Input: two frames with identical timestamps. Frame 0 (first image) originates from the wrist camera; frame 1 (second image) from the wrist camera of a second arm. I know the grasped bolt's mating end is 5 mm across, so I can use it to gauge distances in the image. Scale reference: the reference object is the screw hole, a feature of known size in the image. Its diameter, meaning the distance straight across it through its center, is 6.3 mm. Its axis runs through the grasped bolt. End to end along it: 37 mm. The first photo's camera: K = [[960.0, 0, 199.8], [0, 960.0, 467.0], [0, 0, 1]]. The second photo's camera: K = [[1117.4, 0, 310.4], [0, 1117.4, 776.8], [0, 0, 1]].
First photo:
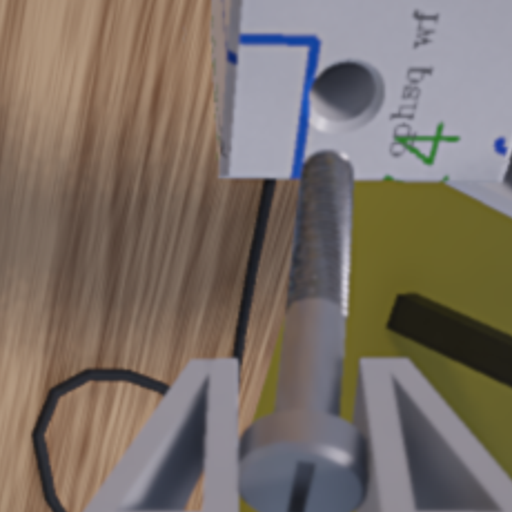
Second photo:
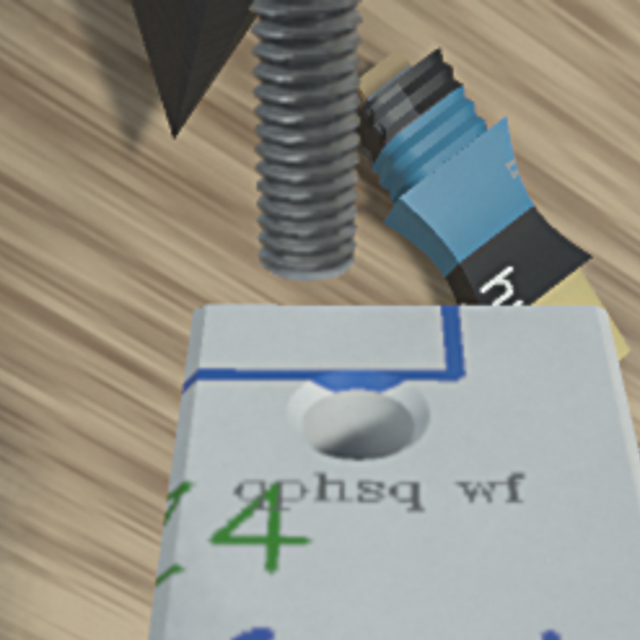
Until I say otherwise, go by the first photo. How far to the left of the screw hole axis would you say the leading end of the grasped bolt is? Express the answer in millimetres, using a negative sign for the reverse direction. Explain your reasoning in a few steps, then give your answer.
Tip at (327, 170), screw hole at (343, 97)
Gap along the axis ≈ 7.6 mm
Pushed straight in, it lands at (319, 122)
Its miss has a component of 28.2 px to the left
Scale that way ≈ 10.61 px/mm
Offset = 28.2 / 10.61 = 2.7 mm
So: 2.7

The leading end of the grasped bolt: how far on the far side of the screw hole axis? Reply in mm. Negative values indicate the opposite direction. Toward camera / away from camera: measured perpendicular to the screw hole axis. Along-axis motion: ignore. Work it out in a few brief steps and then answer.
The first photo: tip at (327, 170), screw hole at (343, 97)
The second photo: tip at (307, 262), screw hole at (358, 413)
Let g be the gap along the axis, d the offset away from the first photo's camera, and s the offset to the right in the first photo
s ≈ -2.7 mm
In the first photo it looks 5.8 mm out along the axis: 0.55 g + 0.83 d + 0.02 s = 5.8
In the second photo it looks 7.2 mm out along the axis: 0.8 g - 0.19 d - 0.57 s = 7.2
Solving: g = 7.6 mm, d = 2.0 mm
So: 2.0

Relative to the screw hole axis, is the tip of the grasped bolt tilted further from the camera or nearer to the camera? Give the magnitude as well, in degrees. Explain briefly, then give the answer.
If it were straight, the grasped bolt would be seen about 37° from end-on
It's seen about 35° from end-on
Its back end leans 37 - 35 = 2° nearer to the camera, so its tip points further from the camera
So: further, 2 deg

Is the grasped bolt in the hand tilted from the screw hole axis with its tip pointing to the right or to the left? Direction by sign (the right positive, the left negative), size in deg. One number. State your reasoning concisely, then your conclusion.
Tip at (327, 170)
30 mm back along its center line: (306, 415)
If it were straight, that would be at (369, 421)
The difference has a component of 60.0 px to the left
At about 13.64 px/mm, that's 60.0 / 13.64 = 4.4 mm
Its back end leans asin(4.4 / 30) = 8° that way, so its tip points to the right
So: 8

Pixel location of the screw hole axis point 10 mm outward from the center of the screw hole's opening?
(356, 161)

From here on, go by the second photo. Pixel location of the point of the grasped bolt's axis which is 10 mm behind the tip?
(306, 29)

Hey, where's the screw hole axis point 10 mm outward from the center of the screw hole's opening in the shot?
(363, 237)

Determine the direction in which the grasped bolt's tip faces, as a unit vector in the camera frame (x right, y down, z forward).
[0.00, 0.69, 0.72]

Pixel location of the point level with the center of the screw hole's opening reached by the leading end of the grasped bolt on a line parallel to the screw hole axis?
(309, 391)

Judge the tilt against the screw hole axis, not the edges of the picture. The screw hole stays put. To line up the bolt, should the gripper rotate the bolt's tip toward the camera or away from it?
Rotate the tip 9° away from the camera.
